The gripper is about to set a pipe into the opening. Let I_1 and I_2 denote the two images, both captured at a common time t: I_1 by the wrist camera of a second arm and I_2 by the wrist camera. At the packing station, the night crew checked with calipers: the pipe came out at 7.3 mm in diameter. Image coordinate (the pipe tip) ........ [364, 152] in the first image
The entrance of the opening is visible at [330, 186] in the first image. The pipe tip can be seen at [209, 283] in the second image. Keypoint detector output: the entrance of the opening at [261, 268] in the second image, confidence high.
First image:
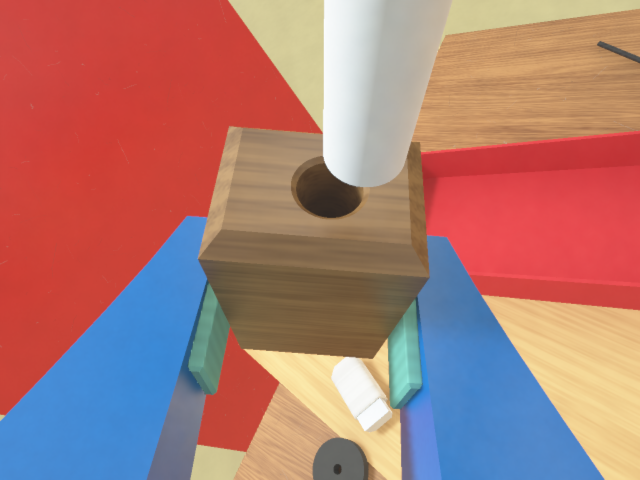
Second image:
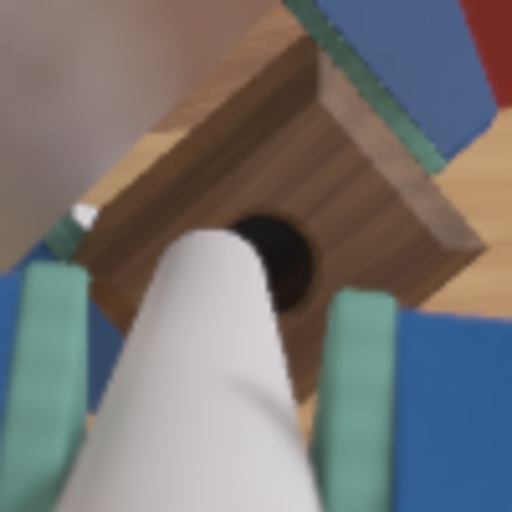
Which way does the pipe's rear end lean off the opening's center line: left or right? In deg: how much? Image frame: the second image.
0 deg
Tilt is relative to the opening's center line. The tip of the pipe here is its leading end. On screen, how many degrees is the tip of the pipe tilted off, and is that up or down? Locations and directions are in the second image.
4°, down
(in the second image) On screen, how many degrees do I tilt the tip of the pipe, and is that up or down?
4°, up
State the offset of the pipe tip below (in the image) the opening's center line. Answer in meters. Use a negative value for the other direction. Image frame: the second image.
0.000
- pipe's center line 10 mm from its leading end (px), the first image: [378, 57]
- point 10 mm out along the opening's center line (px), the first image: [338, 118]
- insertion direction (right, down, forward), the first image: [-0.05, 0.48, 0.87]
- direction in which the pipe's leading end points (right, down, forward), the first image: [0.00, 0.45, 0.89]
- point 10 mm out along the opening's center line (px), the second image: [263, 289]
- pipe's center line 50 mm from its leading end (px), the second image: [201, 380]
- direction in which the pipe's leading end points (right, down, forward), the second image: [0.00, -0.12, 0.99]
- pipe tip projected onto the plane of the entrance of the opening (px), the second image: [211, 265]
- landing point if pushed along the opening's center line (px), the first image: [353, 206]
